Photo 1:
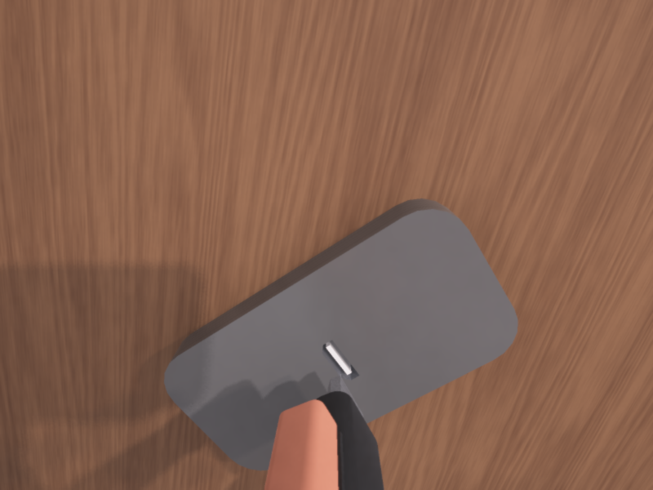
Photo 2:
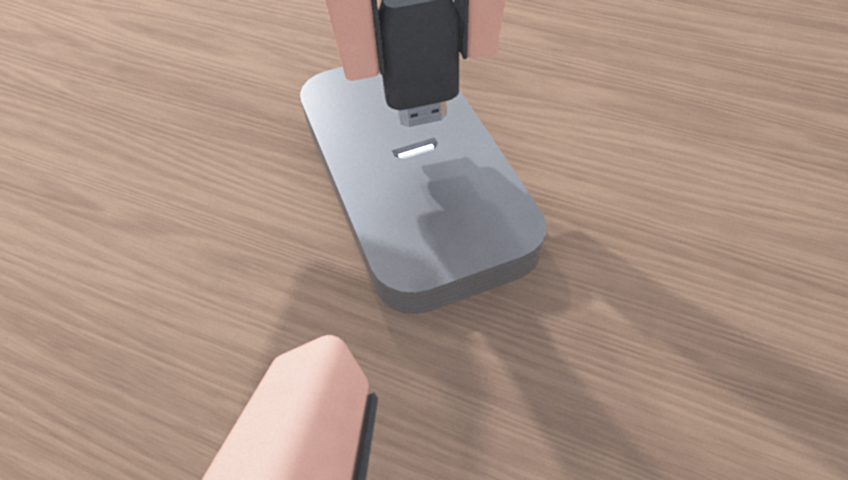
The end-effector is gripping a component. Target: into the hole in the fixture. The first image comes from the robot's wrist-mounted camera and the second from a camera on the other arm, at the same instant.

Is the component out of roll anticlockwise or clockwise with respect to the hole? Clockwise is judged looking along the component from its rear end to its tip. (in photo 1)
clockwise
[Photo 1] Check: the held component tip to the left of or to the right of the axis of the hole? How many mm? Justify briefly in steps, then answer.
Tip at (344, 397), hole at (338, 362)
Gap along the axis ≈ 11.5 mm
Pushed straight in, it lands at (342, 369)
Its miss has a component of 3.0 px to the right
Scale that way ≈ 3.51 px/mm
Offset = 3.0 / 3.51 = 0.9 mm
So: right, 0.9 mm
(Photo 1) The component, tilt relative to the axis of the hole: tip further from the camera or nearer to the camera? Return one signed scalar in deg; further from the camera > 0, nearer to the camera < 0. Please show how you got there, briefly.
If it were straight, the component would be seen about 42° from end-on
It's seen about 41° from end-on
Its rear end leans 42 - 41 = 1° nearer to the camera, so its tip points further from the camera
So: 1
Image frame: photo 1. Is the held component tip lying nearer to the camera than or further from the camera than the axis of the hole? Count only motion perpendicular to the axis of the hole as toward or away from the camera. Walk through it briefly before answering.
Photo 1: tip at (344, 397), hole at (338, 362)
Photo 2: tip at (423, 119), hole at (416, 148)
Let g be the gap along the axis, d the offset away from photo 1's camera, and s the offset to the right in photo 1
s ≈ 0.9 mm
In photo 1 it looks 9.0 mm out along the axis: 0.6 g + 0.8 d = 9.0
In photo 2 it looks 8.4 mm out along the axis: 0.71 g - 0.14 d + 0.69 s = 8.4
Solving: g = 11.5 mm, d = 2.6 mm
So: further
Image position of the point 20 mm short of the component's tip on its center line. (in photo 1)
(347, 464)
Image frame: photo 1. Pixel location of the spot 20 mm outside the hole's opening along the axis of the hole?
(341, 414)
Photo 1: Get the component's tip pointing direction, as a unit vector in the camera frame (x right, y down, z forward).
[0.02, -0.34, 0.94]
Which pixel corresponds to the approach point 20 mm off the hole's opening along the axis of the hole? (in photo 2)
(412, 97)
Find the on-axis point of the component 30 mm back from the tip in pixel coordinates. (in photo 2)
(417, 29)
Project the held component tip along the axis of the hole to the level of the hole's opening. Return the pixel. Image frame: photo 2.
(424, 147)
